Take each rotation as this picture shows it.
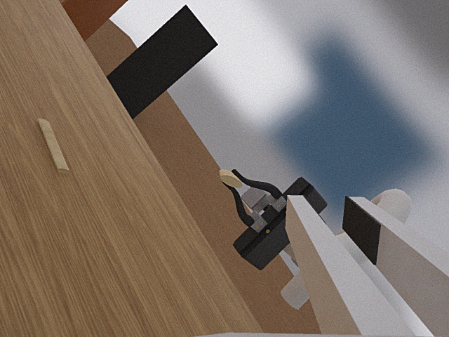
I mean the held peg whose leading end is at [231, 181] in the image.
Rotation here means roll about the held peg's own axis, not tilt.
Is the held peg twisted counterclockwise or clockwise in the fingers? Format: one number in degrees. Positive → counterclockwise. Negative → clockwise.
21
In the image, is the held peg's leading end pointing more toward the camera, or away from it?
Toward
